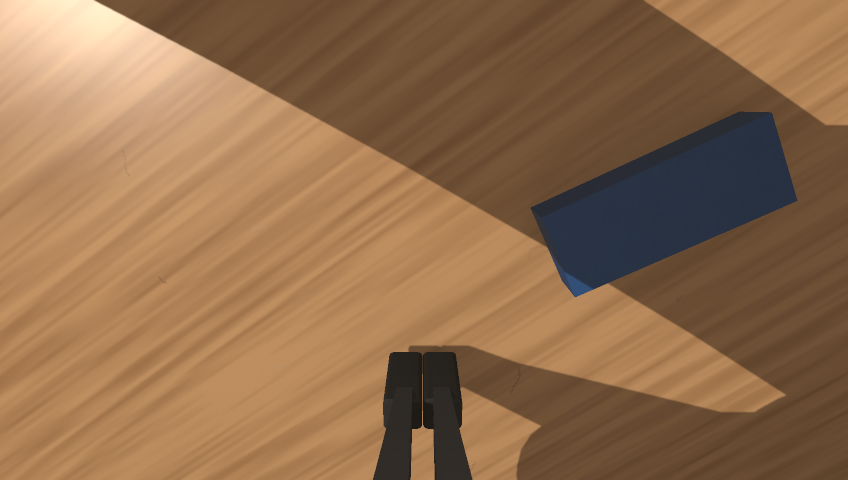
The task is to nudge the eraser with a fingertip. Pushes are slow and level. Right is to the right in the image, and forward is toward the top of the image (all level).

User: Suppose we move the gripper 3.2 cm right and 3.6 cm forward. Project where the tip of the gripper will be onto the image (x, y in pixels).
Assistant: [560, 224]

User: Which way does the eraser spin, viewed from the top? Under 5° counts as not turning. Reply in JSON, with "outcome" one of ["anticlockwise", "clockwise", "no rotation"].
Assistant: {"outcome": "clockwise"}

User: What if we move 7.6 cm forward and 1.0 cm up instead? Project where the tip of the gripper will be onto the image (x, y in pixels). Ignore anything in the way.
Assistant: [422, 38]
